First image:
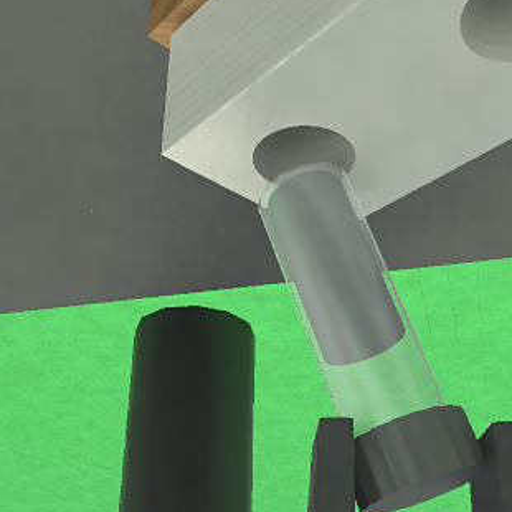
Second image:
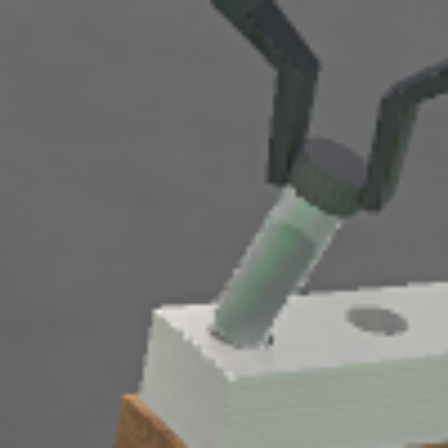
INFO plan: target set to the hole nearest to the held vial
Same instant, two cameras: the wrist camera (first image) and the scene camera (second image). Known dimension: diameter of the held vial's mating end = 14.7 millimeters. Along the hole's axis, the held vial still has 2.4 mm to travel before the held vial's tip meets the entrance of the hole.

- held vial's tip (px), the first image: (300, 189)
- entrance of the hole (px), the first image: (303, 159)
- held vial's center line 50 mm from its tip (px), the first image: (422, 486)
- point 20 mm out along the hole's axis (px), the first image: (303, 274)
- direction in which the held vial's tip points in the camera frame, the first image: [-0.31, -0.88, 0.36]
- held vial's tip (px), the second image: (235, 331)
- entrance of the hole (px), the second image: (241, 333)
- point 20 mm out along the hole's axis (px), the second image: (255, 256)
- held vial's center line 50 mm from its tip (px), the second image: (338, 164)
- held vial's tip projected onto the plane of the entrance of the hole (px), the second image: (234, 340)
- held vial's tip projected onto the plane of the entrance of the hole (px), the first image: (300, 176)
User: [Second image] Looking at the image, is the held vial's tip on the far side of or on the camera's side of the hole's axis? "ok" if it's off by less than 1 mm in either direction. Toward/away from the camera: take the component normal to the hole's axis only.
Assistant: camera's side
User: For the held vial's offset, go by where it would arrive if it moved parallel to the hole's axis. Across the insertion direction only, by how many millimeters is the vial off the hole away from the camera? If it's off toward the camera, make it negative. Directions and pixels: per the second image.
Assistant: -4 mm
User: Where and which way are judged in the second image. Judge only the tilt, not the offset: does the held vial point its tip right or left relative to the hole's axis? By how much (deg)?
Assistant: left, 19°
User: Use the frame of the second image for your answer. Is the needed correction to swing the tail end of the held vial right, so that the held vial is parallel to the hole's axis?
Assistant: no
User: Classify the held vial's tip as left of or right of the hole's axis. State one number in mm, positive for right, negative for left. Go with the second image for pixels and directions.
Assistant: -1
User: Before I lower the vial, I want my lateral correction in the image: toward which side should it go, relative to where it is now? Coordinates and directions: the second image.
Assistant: The right.
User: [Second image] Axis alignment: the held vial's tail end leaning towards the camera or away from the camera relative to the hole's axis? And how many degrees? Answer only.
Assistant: towards, 6°
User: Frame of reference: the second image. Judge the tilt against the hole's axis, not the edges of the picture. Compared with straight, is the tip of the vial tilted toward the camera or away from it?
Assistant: The tip is tilted 6° away from the camera.
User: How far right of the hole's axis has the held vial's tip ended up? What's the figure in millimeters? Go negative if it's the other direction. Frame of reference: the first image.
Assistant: 0
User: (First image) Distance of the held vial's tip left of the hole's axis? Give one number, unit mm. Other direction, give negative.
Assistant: 0
